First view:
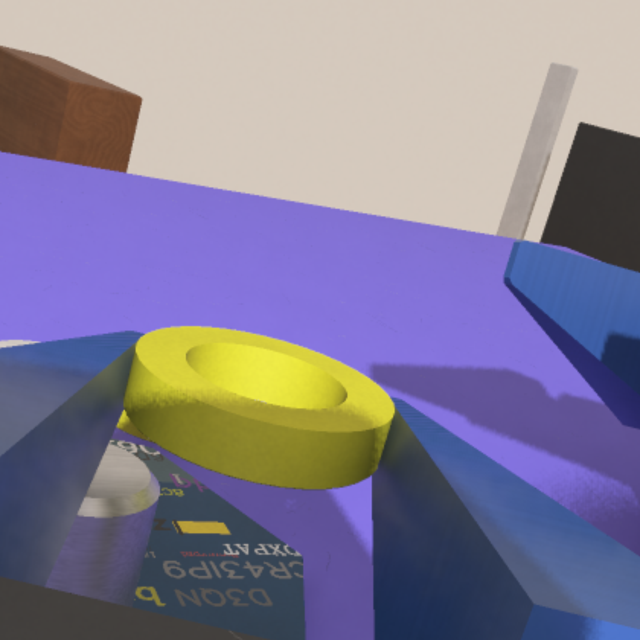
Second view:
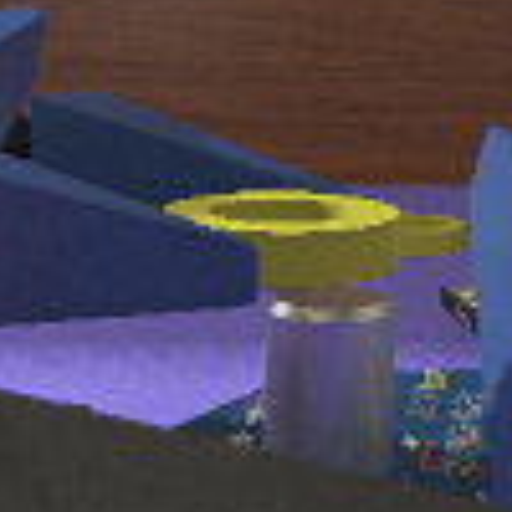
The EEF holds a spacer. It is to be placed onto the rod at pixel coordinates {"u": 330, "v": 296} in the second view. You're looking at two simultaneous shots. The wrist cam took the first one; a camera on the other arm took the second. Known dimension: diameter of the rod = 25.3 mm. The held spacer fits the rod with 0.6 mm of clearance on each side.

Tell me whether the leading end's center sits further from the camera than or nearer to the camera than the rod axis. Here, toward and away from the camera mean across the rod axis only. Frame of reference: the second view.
Nearer
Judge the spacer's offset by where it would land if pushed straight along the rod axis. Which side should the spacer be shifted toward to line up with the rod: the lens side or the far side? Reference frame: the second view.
the far side
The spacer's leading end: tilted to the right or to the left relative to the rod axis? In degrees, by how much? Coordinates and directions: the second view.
0°
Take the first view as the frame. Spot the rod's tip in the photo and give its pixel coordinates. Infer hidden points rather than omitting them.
(83, 465)
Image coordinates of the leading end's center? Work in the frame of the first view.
(252, 427)
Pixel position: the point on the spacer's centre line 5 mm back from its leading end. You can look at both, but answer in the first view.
(260, 399)
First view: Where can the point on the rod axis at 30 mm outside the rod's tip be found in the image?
(123, 286)
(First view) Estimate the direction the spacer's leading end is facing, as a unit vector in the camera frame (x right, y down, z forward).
[-0.26, 0.93, 0.25]
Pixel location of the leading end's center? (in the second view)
(280, 262)
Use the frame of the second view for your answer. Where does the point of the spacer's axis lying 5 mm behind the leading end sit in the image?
(280, 234)
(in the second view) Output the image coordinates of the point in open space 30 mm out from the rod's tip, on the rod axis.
(333, 144)
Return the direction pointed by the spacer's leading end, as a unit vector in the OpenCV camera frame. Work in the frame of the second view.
[-0.02, 1.00, 0.02]
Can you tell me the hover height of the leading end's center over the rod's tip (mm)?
11
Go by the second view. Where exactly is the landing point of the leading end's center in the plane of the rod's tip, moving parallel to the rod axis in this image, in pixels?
(278, 325)
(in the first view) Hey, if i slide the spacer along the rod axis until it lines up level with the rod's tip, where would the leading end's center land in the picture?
(236, 489)
